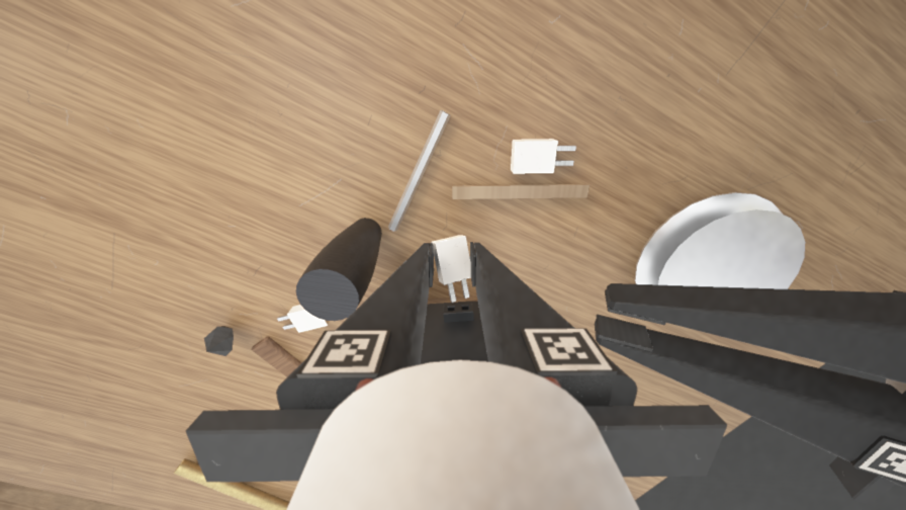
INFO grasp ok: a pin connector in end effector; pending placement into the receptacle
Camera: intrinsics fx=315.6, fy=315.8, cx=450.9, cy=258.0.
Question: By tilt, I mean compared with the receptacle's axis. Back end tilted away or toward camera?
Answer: away
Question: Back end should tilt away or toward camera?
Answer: toward
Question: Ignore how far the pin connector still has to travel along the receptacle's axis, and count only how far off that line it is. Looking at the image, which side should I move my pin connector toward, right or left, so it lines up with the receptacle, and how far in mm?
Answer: Left, 1.5 mm
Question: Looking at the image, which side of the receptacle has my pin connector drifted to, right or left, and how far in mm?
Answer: Right, 1.5 mm
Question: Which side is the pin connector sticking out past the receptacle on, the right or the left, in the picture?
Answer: right
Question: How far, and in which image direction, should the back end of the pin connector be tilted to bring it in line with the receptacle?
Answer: 6° to the right
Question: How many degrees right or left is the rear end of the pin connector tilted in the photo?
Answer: 6° left.
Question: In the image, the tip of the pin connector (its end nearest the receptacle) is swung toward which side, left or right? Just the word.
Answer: right
